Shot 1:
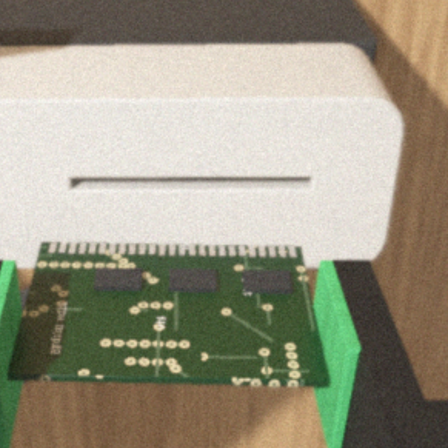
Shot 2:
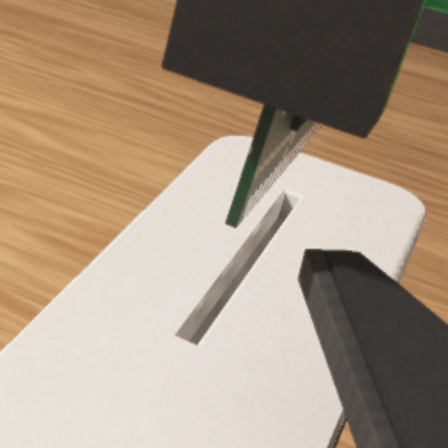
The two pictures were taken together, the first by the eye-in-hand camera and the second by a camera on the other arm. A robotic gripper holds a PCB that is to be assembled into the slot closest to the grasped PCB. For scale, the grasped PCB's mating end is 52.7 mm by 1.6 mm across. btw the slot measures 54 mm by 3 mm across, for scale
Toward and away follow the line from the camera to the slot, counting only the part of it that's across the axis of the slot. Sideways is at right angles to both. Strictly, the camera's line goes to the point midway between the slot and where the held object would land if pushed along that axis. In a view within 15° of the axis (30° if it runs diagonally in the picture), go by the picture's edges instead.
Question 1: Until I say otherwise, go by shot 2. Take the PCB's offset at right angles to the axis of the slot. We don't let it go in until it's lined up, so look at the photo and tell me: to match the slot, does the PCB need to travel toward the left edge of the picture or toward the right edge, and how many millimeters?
Toward the left edge, 1.9 mm
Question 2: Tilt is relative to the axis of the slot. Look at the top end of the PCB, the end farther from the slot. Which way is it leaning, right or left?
Right
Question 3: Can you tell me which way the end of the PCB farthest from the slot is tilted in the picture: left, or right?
Right
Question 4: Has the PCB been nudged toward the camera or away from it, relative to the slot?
Toward it
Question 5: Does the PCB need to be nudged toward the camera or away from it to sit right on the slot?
Away from it
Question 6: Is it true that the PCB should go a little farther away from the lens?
Yes
